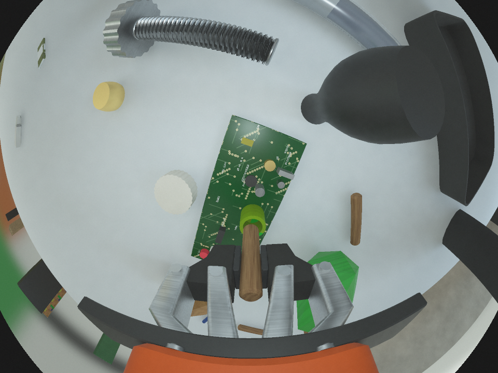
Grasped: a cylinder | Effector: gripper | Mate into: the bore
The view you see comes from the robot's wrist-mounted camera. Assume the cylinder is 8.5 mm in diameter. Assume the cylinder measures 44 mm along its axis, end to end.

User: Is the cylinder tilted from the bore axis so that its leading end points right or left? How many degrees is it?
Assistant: 0°
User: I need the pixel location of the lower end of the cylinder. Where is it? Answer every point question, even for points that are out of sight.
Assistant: (250, 229)
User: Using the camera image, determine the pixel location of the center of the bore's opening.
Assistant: (252, 227)
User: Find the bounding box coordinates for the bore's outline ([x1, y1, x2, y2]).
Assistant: [242, 218, 262, 235]
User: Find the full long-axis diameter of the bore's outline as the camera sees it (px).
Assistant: 20
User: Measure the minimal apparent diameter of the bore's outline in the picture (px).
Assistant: 16
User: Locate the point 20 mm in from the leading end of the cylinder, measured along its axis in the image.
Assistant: (250, 253)
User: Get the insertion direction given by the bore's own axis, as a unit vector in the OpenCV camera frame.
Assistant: [0.01, -0.33, 0.94]
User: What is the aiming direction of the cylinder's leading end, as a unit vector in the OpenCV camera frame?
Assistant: [0.01, -0.33, 0.94]
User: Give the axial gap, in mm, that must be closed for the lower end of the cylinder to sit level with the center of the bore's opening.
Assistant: 1.6 mm
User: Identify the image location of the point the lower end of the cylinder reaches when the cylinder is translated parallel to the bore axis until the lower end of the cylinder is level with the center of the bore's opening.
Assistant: (250, 227)
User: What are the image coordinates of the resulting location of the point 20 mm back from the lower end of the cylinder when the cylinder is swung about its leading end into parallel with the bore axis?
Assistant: (250, 253)
